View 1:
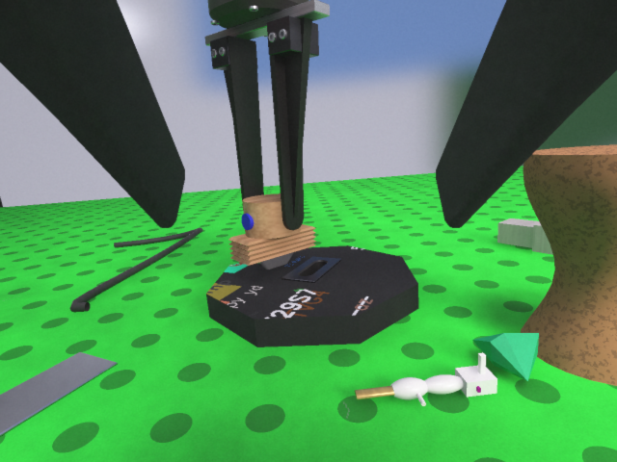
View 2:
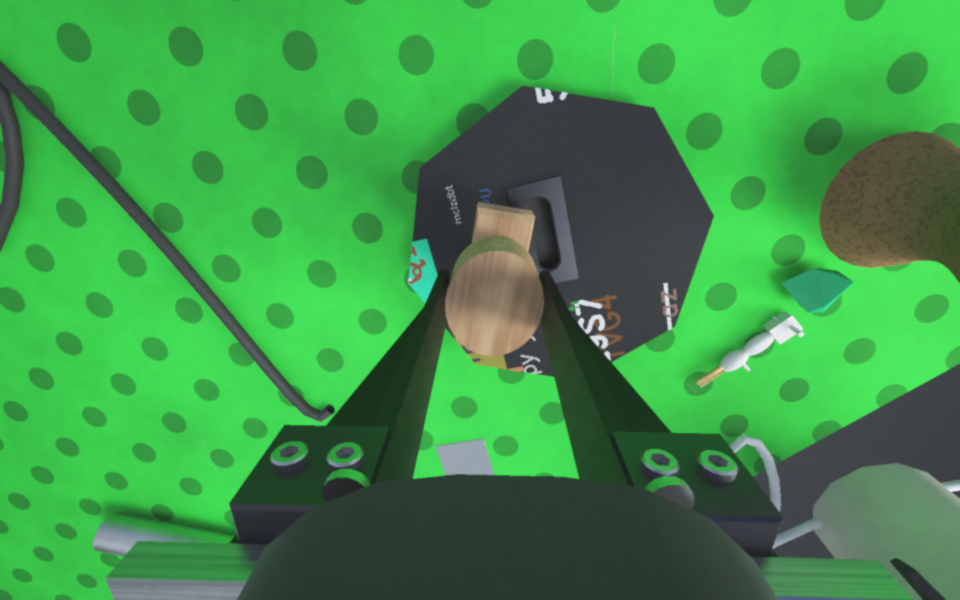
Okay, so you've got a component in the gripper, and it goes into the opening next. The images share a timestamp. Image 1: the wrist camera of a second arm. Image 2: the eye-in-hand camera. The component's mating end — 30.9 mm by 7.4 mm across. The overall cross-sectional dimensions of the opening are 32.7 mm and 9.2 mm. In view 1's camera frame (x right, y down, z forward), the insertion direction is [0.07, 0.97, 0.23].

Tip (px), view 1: (275, 265)
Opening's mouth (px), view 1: (313, 267)
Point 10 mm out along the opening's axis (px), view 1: (312, 253)
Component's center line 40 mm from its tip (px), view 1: (272, 210)
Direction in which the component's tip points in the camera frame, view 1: [0.04, 0.97, 0.24]
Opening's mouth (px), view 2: (543, 235)
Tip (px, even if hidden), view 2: (493, 266)
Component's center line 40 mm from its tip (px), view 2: (494, 297)
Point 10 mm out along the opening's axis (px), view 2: (545, 240)
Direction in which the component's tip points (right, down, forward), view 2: [0.02, -0.36, 0.93]
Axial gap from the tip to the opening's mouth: 2 mm
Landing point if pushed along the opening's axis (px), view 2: (493, 265)
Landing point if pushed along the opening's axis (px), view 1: (276, 268)
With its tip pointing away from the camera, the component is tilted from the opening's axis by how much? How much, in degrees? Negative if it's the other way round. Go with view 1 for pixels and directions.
+1
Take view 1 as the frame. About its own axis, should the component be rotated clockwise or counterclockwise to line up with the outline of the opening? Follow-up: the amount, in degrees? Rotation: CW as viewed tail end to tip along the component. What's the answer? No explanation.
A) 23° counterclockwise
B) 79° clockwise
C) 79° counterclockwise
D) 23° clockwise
A
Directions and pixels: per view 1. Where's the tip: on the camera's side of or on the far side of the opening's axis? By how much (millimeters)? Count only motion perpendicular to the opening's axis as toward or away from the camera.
Far side, 5 mm
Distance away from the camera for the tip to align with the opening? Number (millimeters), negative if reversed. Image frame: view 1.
-5
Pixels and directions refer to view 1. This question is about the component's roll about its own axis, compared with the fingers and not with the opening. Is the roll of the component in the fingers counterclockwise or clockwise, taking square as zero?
Clockwise
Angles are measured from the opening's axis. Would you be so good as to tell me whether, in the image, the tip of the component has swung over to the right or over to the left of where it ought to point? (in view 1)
It has swung 2° over to the left.
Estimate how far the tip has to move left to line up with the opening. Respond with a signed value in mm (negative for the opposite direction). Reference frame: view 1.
-26
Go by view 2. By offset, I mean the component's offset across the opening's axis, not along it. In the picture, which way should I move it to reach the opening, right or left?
right
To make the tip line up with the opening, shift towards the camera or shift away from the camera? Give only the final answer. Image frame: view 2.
Towards
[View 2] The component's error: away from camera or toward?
Away from the camera.
